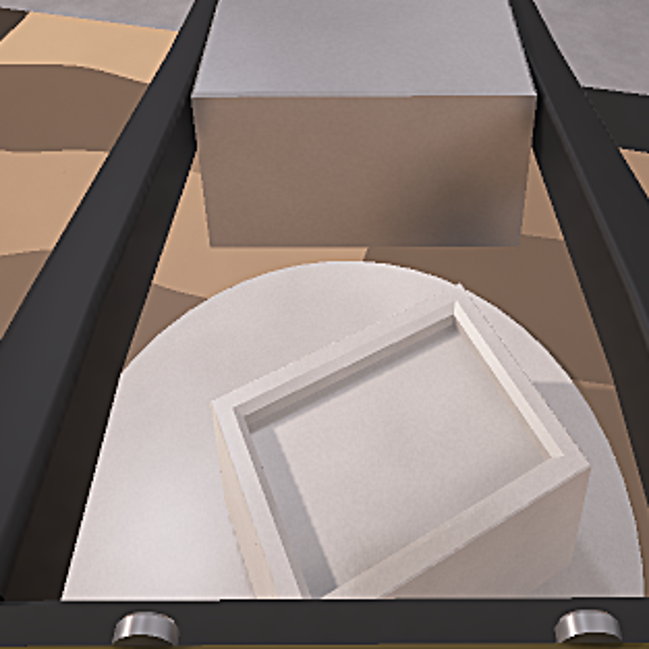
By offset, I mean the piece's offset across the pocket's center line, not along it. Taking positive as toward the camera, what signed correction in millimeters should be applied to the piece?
+4.5 mm

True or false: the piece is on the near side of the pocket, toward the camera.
False

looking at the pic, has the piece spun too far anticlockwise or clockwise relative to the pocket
clockwise

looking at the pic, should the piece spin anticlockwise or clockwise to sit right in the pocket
anticlockwise

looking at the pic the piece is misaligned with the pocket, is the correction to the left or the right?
to the right
